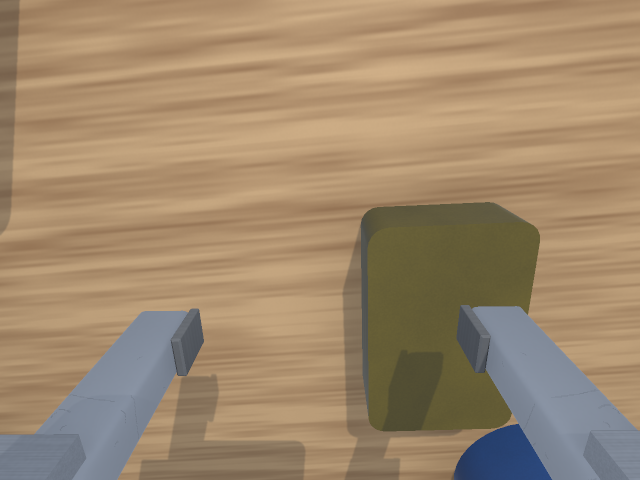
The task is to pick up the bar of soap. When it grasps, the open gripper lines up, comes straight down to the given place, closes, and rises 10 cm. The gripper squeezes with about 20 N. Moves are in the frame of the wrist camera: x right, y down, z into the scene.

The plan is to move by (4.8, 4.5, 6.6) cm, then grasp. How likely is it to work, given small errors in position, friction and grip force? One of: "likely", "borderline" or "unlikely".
likely
